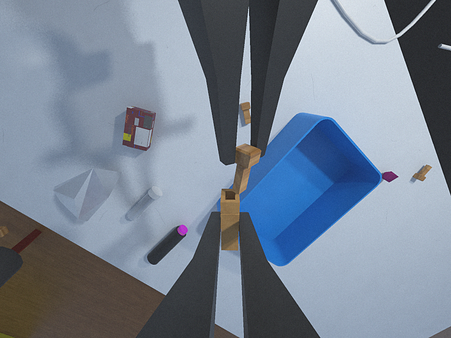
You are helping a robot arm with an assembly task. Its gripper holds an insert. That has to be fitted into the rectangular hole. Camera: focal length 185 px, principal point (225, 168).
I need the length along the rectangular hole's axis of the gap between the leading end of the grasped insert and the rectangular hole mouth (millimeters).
2.9 mm
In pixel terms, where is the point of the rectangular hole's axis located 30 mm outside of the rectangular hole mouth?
(230, 148)
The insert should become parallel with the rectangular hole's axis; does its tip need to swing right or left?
Right
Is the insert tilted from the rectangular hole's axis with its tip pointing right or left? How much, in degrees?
Left, 8°
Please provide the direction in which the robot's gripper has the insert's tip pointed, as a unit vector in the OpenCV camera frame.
[-0.13, 0.86, 0.49]
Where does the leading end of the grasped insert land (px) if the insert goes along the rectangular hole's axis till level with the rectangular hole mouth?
(238, 194)
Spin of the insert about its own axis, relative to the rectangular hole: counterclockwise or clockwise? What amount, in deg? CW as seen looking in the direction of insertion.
Hard to tell from this view: somewhere between 42° clockwise and 11° clockwise. A closer look or another angle would help.
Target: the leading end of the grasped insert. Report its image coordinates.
(239, 190)
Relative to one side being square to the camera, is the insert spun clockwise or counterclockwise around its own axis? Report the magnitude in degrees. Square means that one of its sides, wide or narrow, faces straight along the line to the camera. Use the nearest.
Unclear from this view: probably between 51° clockwise and 20° clockwise. A closer look or another angle would help.
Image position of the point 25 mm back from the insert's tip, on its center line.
(246, 152)
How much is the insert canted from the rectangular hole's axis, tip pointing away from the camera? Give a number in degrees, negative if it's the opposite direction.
2
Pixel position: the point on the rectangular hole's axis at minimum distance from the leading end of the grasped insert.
(230, 191)
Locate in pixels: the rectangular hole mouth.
(230, 195)
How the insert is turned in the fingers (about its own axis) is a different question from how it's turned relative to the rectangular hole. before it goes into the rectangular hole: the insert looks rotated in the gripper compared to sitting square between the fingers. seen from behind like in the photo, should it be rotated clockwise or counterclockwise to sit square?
clockwise
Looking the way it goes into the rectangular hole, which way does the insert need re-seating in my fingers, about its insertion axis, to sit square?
Clockwise
